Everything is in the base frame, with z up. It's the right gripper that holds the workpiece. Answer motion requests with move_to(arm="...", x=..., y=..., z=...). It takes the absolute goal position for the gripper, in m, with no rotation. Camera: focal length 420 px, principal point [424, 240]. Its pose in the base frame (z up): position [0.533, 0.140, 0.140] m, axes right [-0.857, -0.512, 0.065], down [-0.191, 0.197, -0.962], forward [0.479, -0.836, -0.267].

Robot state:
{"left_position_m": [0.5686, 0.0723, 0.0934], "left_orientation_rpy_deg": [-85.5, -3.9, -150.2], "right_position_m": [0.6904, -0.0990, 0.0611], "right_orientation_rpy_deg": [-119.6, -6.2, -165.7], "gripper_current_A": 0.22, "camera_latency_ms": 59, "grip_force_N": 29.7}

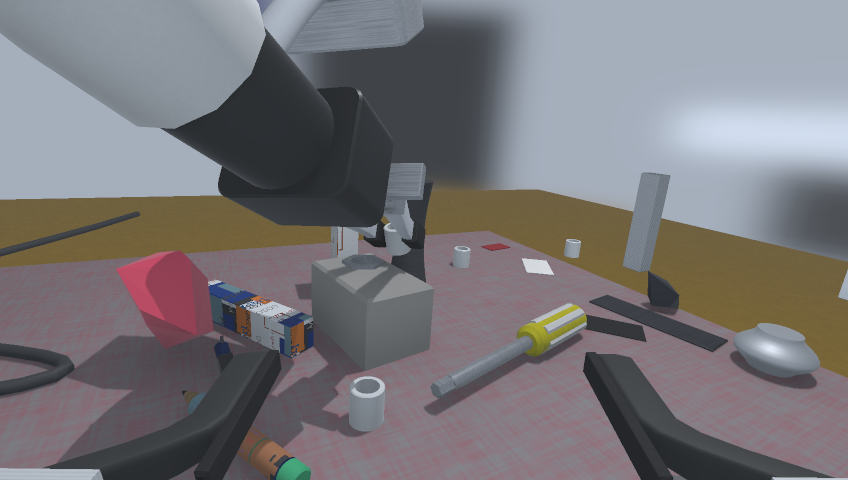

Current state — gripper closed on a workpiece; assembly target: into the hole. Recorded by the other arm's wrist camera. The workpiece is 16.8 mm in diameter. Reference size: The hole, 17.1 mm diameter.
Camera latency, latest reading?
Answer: 59 ms
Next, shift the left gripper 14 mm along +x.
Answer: move_to(arm="left", x=0.5826, y=0.0723, z=0.0934)
